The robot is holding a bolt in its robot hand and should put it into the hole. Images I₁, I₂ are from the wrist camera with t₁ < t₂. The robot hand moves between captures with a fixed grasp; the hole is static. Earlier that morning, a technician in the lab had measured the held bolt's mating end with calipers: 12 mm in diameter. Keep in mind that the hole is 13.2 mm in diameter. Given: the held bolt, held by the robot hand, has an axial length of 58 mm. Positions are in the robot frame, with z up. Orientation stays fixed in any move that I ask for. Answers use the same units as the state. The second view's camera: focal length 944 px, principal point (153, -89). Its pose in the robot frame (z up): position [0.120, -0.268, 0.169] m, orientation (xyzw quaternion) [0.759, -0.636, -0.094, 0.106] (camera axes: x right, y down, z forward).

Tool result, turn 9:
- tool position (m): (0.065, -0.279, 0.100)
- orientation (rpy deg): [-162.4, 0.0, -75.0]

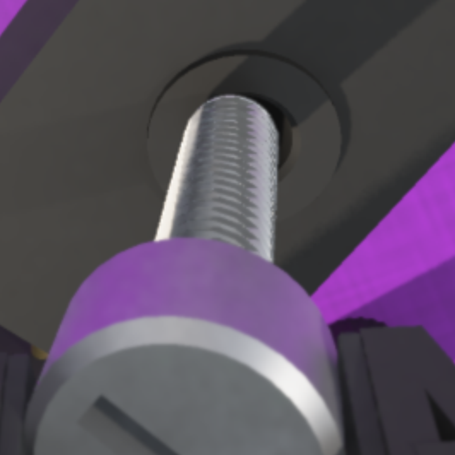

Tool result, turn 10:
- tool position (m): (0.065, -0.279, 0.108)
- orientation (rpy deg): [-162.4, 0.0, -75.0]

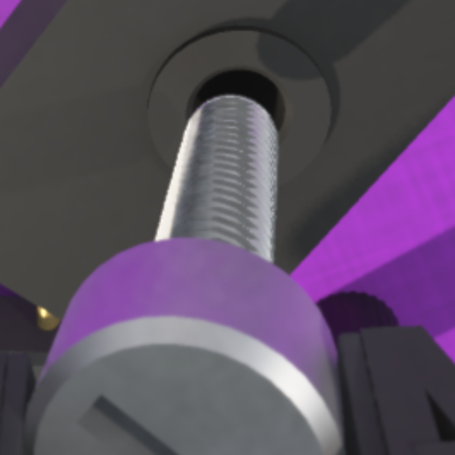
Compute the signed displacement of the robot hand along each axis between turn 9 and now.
(0.000, 0.000, 0.008)
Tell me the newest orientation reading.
[-162.4, 0.0, -75.0]
